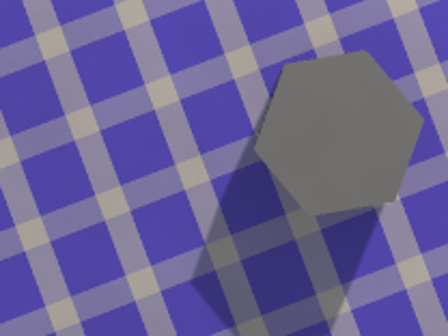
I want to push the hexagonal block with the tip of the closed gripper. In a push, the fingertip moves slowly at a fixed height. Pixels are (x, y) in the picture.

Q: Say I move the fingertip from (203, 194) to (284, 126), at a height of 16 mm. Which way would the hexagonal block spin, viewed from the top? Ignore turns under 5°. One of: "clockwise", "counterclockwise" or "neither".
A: clockwise
